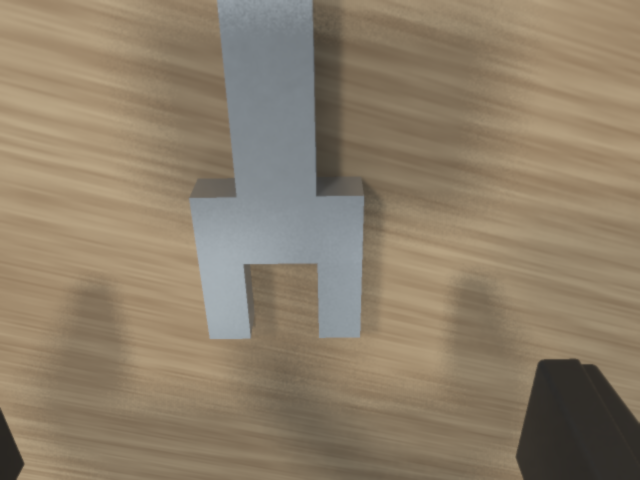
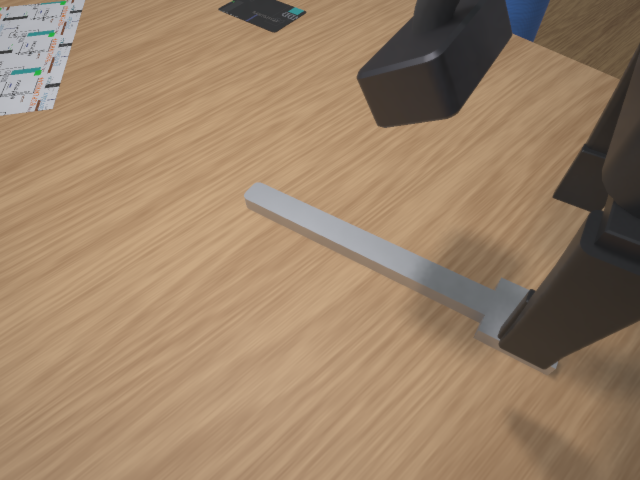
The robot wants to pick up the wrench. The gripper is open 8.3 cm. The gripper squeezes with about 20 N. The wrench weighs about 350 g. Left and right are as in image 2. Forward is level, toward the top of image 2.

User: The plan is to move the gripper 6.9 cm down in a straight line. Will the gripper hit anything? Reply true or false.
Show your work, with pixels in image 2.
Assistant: Path of the gripper's tip: (553, 265) to (504, 328)
Height above the table: 6.0 cm to -0.9 cm
After 6.0 cm, a finger hits the table at (549, 269).
Answer: true
